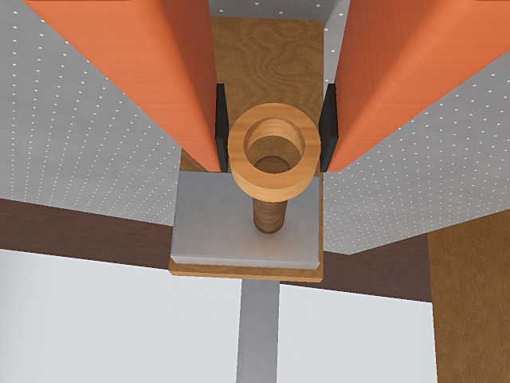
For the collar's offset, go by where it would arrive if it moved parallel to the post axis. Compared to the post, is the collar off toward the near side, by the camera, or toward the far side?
Toward the near side, 7 mm.

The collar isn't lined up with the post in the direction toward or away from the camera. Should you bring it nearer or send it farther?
Farther
